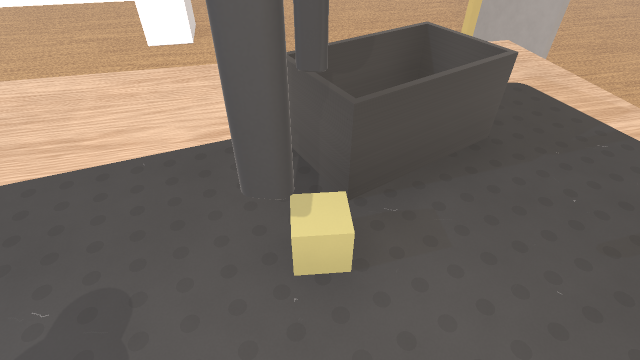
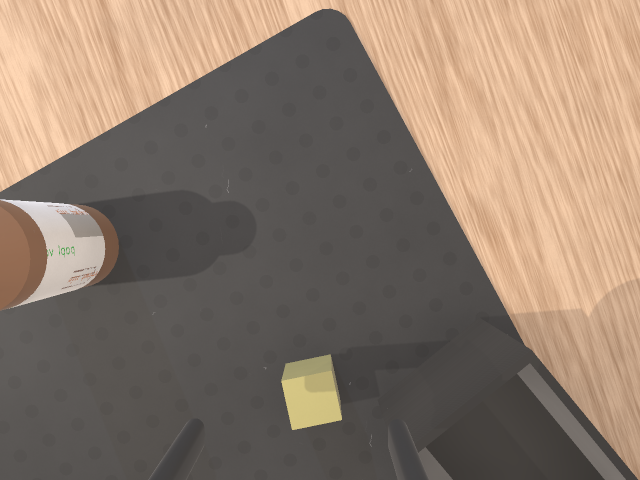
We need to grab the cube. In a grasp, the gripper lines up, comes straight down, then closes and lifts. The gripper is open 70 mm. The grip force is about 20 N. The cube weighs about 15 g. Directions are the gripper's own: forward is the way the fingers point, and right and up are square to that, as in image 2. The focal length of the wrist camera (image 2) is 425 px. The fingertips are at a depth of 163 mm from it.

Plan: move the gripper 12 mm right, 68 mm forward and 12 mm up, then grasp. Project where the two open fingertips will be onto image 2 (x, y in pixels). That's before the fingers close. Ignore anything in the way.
(261, 349) and (390, 350)

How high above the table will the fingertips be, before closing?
7 mm

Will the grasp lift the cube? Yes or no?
No
